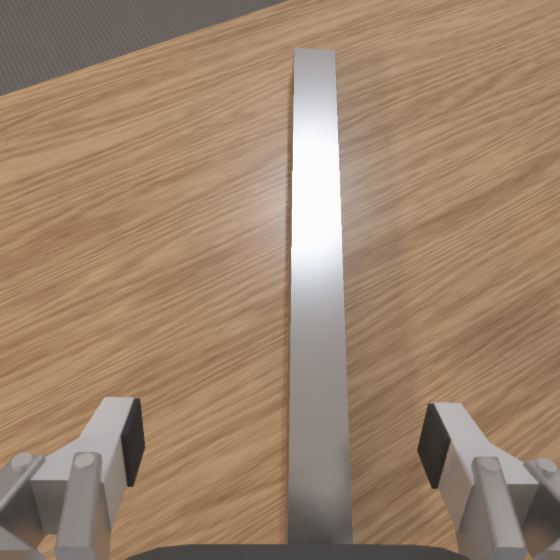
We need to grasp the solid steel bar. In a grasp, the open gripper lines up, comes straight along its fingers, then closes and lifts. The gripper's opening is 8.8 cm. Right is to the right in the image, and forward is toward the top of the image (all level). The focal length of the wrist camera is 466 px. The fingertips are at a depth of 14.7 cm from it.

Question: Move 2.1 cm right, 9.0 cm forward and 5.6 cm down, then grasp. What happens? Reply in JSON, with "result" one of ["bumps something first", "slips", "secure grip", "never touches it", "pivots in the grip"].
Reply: {"result": "secure grip"}

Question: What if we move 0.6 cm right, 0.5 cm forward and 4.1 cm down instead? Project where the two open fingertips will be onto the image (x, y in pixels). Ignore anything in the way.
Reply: [183, 423] and [402, 426]

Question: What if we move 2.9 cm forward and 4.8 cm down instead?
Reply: [174, 367] and [377, 371]

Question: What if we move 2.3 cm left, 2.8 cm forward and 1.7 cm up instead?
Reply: [63, 316] and [354, 323]

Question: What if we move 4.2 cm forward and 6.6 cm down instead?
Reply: [183, 349] and [365, 353]
